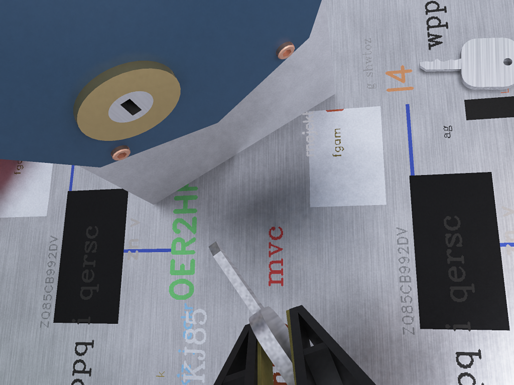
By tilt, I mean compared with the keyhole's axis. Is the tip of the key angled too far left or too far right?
Too far left

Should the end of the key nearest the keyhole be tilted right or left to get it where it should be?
right

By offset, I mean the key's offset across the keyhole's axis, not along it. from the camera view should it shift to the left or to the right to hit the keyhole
to the left

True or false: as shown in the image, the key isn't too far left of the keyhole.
True

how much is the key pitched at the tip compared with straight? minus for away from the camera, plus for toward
+3°

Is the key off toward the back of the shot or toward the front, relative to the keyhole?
Toward the back

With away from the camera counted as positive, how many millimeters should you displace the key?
-2.2 mm
